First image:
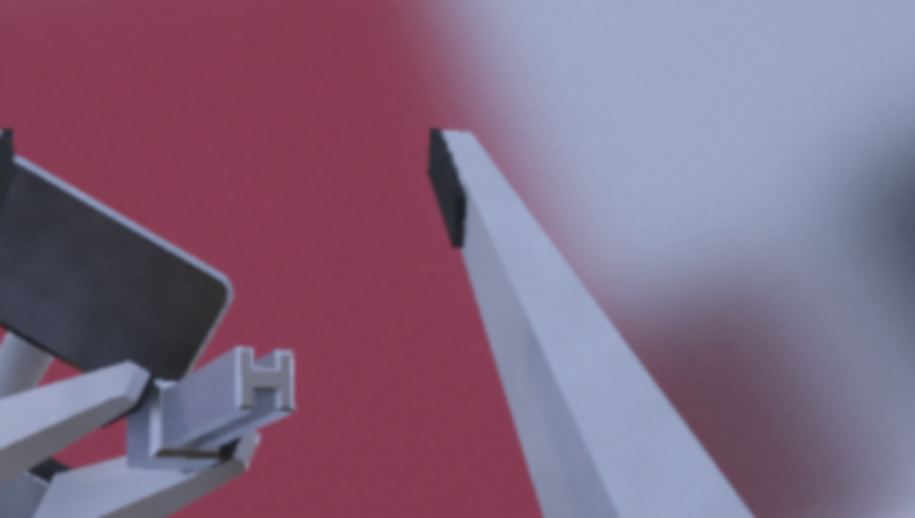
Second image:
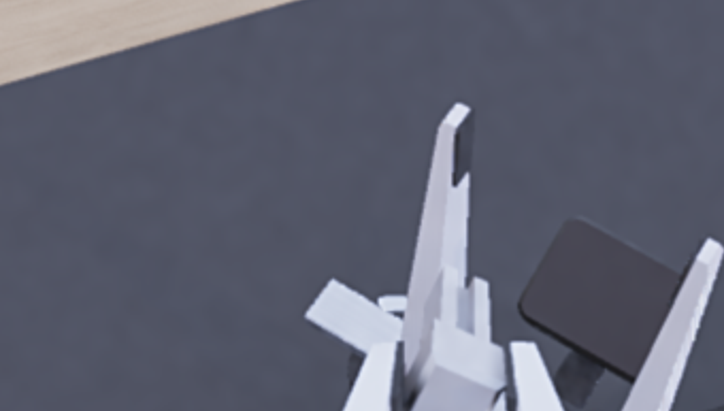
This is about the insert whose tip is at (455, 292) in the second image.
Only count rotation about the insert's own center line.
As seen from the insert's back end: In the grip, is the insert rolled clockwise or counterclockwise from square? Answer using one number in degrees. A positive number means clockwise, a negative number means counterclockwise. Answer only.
25

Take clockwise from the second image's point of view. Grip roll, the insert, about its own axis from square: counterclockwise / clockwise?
Clockwise

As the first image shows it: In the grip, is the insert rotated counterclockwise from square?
Yes

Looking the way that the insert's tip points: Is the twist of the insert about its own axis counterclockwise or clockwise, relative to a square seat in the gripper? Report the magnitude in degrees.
Clockwise, 25°
